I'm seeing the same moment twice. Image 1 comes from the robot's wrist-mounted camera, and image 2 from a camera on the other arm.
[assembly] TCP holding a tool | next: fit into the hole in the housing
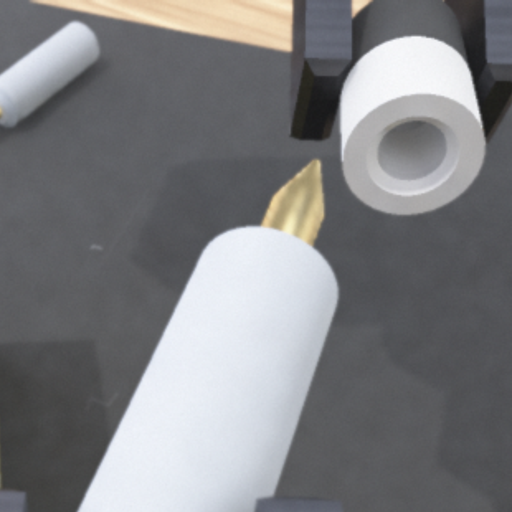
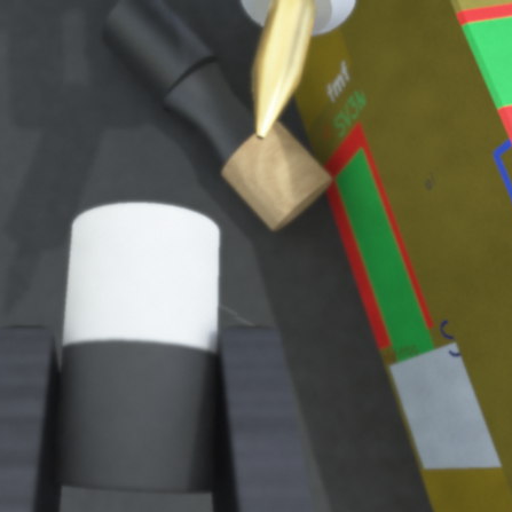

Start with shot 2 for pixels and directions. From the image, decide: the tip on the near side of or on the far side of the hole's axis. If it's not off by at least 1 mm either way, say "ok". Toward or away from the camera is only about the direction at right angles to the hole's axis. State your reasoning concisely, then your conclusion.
Shot 2: tip at (260, 137), hole at (145, 232)
Shot 1: tip at (316, 162), hole at (412, 157)
Let g be the gap along the axis, d the offset away from shot 2's camera, and s the offset to the right in shot 2
s ≈ 10.8 mm
In shot 2 it looks 9.6 mm out along the axis: 0.94 g - 0.35 d + 0.03 s = 9.6
In shot 1 it looks -1.2 mm out along the axis: 0.54 g + 0.78 d - 0.32 s = -1.2
Solving: g = 8.7 mm, d = -3.1 mm
Answer: near side
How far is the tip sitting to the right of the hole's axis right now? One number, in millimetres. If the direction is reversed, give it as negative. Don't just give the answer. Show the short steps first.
Tip at (260, 137), hole at (145, 232)
Gap along the axis ≈ 8.7 mm
Pushed straight in, it lands at (260, 222)
Its miss has a component of 113.9 px right
Scale that way ≈ 10.58 px/mm
Offset = 113.9 / 10.58 = 10.8 mm
Answer: 10.8
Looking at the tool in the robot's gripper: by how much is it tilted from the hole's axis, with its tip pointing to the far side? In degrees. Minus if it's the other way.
-5
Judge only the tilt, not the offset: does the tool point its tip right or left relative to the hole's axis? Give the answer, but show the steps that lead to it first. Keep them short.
Tip at (260, 137)
10 mm back along its center line: (281, 54)
If it were straight, that would be at (260, 47)
The difference has a component of 21.9 px right
At about 10.16 px/mm, that's 21.9 / 10.16 = 2.2 mm
Its back end leans asin(2.2 / 10) = 13° that way, so its tip points left
Answer: left
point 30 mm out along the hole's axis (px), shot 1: (437, 358)
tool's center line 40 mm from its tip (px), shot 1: (182, 493)
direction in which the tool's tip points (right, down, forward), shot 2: [-0.27, 0.91, -0.31]
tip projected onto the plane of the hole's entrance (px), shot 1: (316, 115)
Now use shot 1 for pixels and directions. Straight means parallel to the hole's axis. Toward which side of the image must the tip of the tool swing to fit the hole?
Left
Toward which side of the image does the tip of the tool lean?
Right
